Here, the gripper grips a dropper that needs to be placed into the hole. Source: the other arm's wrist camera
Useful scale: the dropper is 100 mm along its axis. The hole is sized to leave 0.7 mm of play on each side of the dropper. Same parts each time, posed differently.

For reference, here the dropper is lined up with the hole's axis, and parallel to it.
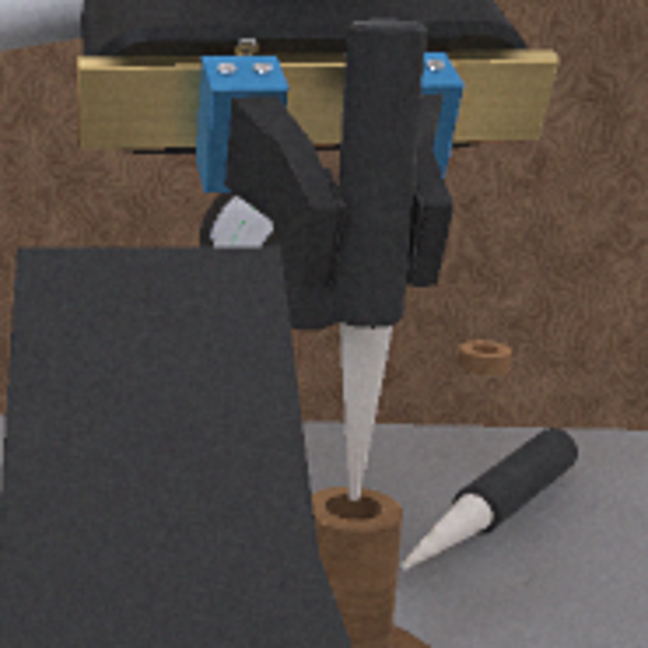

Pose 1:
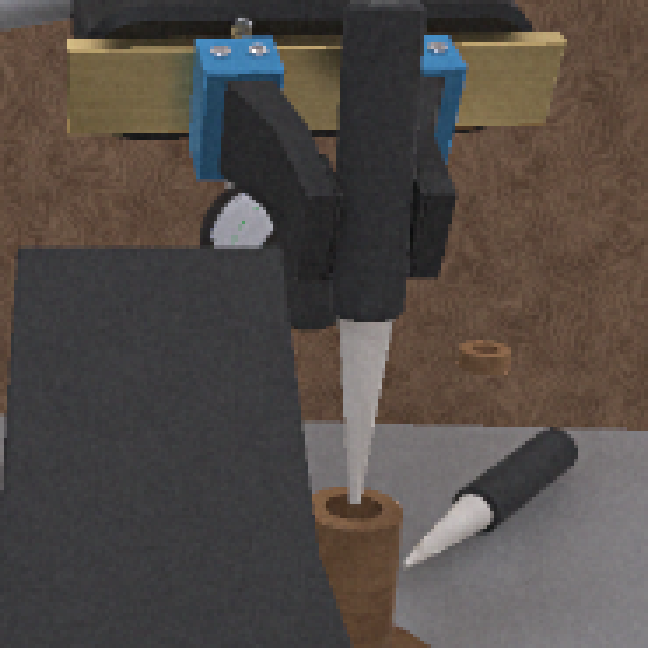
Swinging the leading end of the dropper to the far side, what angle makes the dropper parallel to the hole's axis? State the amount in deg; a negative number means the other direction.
1.4

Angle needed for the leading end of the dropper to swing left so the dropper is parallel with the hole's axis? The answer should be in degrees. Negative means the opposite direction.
0.4

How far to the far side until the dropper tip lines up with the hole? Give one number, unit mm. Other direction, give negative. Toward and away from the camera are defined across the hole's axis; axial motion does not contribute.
11.2
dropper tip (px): (354, 502)
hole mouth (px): (353, 506)
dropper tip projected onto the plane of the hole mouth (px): (352, 530)
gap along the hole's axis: 6.6 mm

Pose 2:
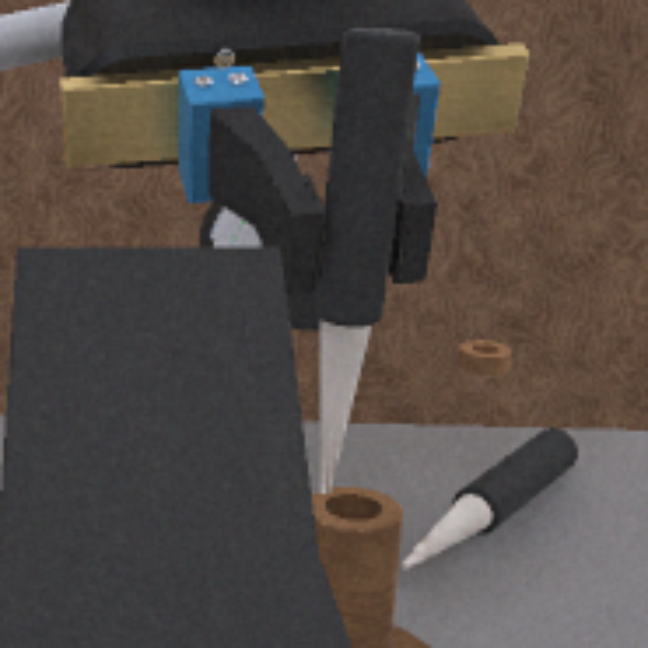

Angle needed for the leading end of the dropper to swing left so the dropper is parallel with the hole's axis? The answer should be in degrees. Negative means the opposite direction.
-3.3

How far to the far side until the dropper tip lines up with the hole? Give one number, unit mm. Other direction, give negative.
-5.6
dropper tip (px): (324, 492)
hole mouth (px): (353, 506)
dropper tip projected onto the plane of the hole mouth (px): (324, 493)
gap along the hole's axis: 0.2 mm

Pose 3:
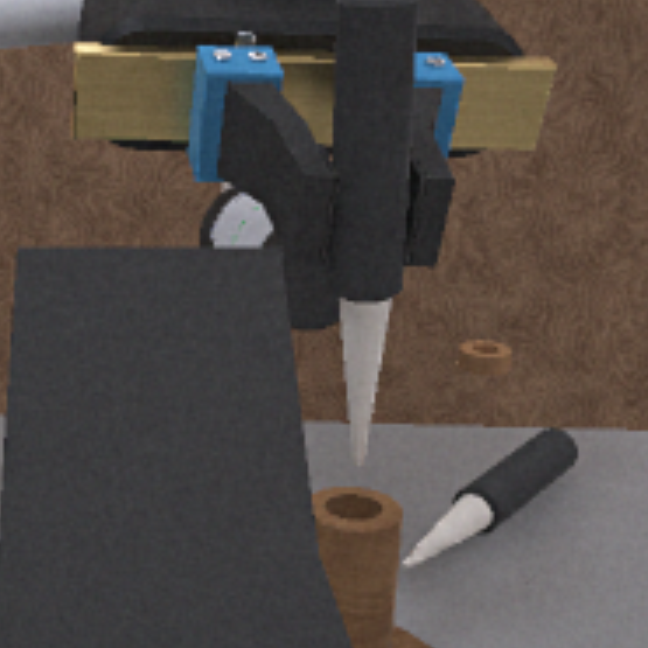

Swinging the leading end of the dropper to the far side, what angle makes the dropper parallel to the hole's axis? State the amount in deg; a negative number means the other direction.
-6.6

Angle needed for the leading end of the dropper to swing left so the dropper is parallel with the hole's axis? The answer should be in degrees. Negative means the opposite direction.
1.4

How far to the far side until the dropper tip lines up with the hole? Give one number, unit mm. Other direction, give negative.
-3.5
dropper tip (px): (358, 463)
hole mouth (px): (353, 506)
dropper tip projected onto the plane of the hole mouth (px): (355, 499)
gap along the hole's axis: 8.8 mm

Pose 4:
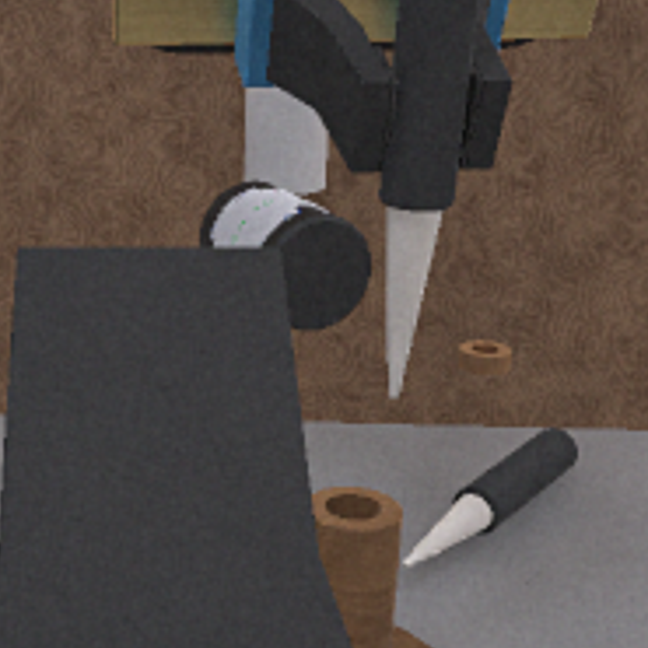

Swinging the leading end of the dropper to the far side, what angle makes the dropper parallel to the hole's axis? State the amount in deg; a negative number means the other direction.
0.4

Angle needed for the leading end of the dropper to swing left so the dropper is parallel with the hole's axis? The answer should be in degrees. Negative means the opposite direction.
-1.9
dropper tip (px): (393, 396)
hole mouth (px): (353, 506)
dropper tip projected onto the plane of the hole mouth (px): (384, 507)
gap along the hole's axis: 26.0 mm

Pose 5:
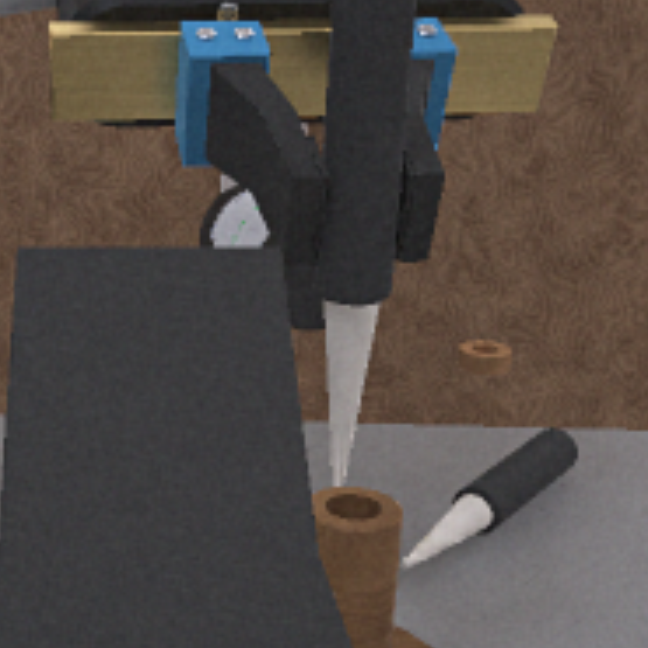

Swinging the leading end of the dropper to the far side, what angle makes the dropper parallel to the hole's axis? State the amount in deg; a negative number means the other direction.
-0.9

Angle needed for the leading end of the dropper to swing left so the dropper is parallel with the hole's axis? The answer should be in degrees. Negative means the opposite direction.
-0.5

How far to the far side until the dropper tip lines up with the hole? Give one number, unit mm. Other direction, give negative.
13.1
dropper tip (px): (338, 485)
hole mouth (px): (353, 506)
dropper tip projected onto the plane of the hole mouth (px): (335, 533)
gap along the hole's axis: 11.2 mm

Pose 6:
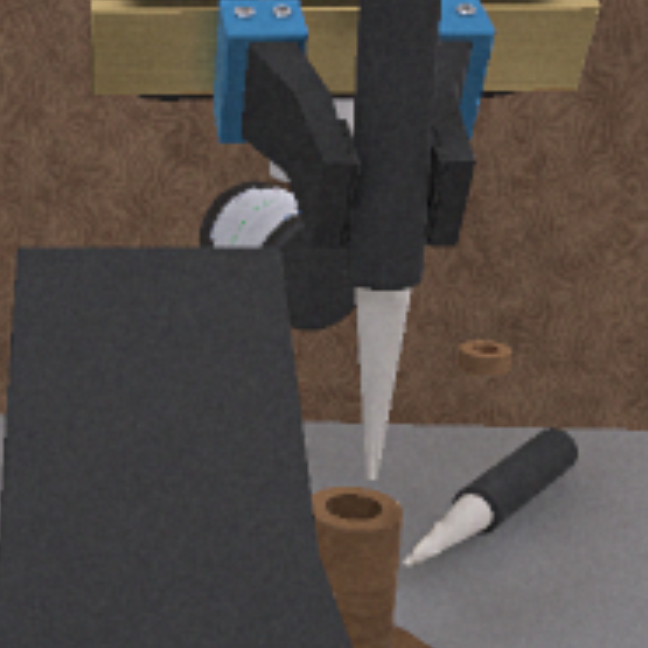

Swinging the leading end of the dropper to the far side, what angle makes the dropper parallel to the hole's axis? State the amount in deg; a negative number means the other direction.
2.8

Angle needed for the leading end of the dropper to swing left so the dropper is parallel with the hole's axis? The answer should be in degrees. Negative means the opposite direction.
0.8

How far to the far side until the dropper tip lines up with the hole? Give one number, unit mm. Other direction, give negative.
11.5
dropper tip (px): (371, 477)
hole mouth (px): (353, 506)
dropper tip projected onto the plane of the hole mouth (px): (367, 532)
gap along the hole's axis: 12.8 mm

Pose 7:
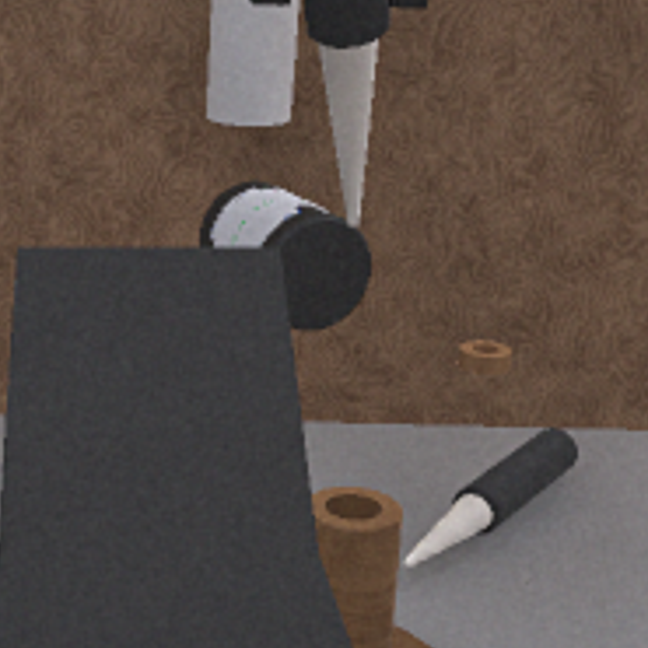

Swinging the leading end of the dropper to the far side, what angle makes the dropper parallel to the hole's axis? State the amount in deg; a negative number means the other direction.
-20.1

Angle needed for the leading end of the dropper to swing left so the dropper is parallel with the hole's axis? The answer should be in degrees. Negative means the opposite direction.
4.2

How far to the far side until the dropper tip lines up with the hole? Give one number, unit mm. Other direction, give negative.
1.1
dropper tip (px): (353, 223)
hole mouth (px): (353, 506)
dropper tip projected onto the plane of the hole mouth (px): (335, 507)
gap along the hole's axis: 63.3 mm
